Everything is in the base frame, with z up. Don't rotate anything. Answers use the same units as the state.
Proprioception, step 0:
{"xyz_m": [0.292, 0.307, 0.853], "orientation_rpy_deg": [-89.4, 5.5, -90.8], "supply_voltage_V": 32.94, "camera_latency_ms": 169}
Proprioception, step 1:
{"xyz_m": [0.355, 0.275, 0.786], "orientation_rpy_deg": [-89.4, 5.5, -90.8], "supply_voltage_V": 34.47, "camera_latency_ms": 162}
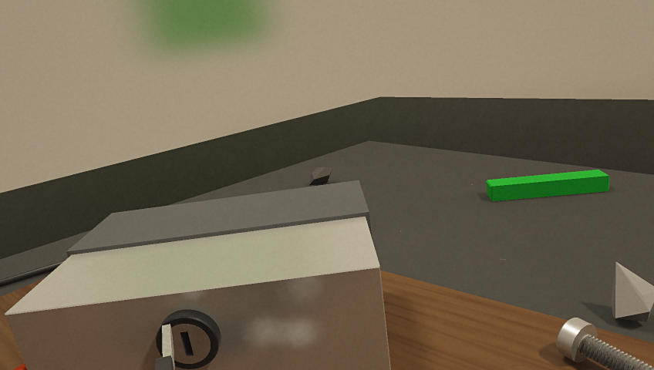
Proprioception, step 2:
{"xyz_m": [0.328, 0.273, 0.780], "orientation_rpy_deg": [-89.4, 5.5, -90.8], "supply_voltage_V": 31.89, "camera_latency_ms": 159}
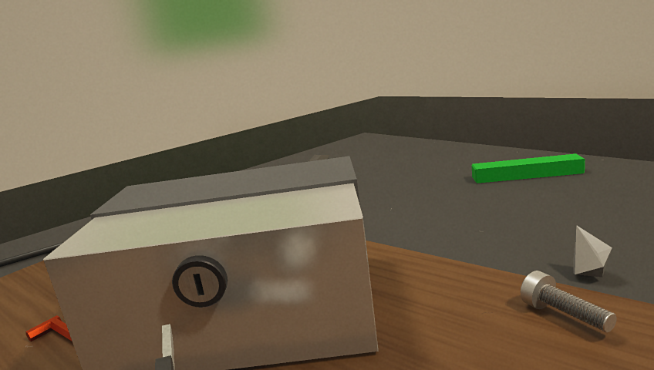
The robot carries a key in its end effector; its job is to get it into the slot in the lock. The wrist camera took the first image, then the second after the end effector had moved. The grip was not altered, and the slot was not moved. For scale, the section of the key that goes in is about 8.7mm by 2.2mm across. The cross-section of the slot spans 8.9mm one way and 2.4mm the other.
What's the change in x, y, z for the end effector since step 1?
[-0.027, -0.002, -0.006]

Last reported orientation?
[-89.4, 5.5, -90.8]

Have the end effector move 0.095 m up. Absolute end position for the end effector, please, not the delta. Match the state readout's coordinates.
[0.328, 0.273, 0.875]
